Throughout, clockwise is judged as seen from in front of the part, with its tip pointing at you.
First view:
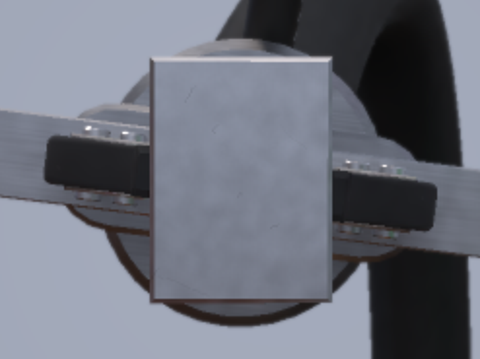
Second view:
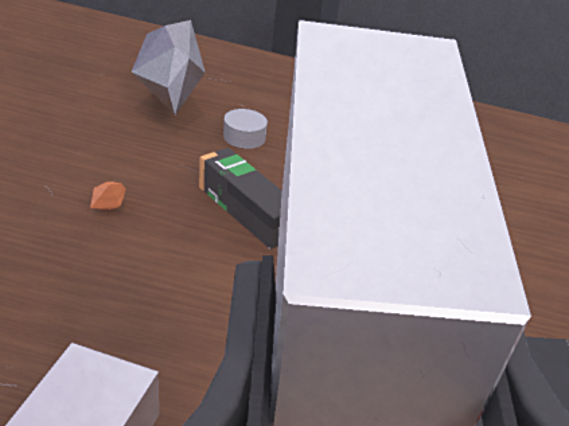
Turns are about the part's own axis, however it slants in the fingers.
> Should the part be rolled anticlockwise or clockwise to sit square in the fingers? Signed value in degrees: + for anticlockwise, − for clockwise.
-7

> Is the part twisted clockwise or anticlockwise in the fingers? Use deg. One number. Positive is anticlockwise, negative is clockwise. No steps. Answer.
7
